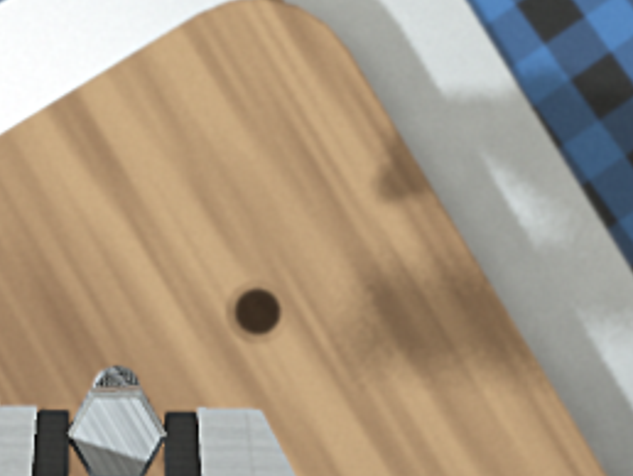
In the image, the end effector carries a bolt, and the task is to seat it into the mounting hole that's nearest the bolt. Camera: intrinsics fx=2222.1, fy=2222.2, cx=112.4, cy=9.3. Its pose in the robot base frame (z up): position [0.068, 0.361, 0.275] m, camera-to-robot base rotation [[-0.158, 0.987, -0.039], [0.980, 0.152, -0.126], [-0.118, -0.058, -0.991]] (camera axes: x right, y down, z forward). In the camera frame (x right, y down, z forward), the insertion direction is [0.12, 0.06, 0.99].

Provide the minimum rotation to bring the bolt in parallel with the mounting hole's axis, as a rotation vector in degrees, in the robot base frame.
[7, 0, 0]
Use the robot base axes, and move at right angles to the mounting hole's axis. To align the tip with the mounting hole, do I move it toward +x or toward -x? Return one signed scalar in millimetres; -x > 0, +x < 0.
2.3
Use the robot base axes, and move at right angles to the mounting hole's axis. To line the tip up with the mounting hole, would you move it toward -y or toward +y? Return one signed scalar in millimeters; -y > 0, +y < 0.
-7.6
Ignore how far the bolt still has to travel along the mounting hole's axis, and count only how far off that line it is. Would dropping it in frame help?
No
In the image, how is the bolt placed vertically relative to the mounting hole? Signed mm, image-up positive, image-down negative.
-1.1 mm
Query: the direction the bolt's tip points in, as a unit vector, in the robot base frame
[0.00, -0.12, -0.99]
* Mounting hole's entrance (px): (257, 312)
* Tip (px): (117, 388)
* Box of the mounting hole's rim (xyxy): [234, 289, 280, 335]
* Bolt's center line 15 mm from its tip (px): (116, 413)
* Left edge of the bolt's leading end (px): (93, 388)
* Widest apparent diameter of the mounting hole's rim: 47 px
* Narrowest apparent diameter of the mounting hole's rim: 46 px
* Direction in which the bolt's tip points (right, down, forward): [0.00, 0.04, 1.00]
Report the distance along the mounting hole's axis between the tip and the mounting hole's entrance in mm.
Can't tell exactly from nearly end-on: roughly 54 to 81 mm. A look from the side would help.
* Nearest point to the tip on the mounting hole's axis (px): (211, 377)
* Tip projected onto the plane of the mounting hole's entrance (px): (188, 321)
